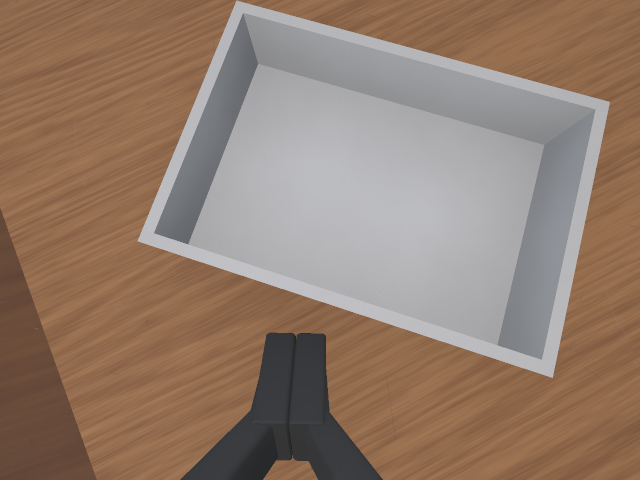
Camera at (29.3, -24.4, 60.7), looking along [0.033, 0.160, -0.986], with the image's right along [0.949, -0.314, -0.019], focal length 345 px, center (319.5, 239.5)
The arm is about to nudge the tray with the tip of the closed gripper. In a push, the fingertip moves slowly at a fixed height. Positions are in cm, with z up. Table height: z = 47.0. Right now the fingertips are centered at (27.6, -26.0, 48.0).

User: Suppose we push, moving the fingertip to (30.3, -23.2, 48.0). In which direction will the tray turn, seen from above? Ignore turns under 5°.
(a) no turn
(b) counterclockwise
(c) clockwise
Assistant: a

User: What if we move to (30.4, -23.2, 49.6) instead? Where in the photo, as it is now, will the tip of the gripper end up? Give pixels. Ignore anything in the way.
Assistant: (346, 248)

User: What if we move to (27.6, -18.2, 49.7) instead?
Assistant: (224, 137)

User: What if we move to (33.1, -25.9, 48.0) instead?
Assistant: (439, 302)
